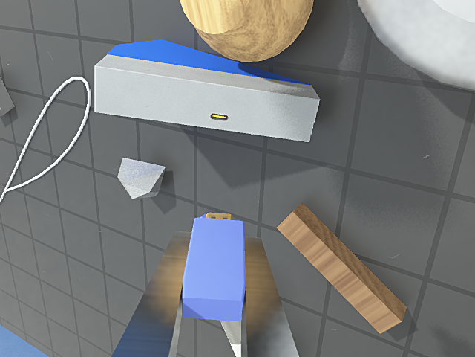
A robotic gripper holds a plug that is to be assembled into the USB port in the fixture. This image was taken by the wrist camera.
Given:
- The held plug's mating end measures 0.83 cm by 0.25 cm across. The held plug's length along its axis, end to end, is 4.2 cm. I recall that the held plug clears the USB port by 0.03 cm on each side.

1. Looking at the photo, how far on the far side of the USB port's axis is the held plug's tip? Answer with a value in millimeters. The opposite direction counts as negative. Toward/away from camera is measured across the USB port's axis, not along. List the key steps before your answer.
Tip at [219, 216], USB port at [219, 117]
Gap along the axis ≈ 84.2 mm
Pushed straight in, it lands at [221, 120]
Its miss has a component of 3.2 px further from the camera
Scale that way ≈ 1.95 px/mm
Offset = 3.2 / 1.95 = 1.6 mm
Final answer: 1.6
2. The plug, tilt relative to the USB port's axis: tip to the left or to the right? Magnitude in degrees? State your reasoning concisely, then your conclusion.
Tip at [219, 216]
30 mm back along its center line: [214, 275]
If it were straight, that would be at [218, 282]
The difference has a component of 3.3 px to the left
At about 4.02 px/mm, that's 3.3 / 4.02 = 0.8 mm
Its rear end leans asin(0.8 / 30) = 2° that way, so its tip points to the right
Final answer: Right, 2 degrees
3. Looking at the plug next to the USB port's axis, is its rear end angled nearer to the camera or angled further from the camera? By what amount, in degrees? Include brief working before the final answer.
Tip at [219, 216]
30 mm back along its center line: [214, 275]
If it were straight, that would be at [218, 282]
The difference has a component of 7.0 px nearer to the camera
At about 3.09 px/mm, that's 7.0 / 3.09 = 2.3 mm
Its rear end leans asin(2.3 / 30) = 4° that way, so its tip points further from the camera
Final answer: Nearer, 4 degrees
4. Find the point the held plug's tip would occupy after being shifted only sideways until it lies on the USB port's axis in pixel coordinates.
[215, 211]
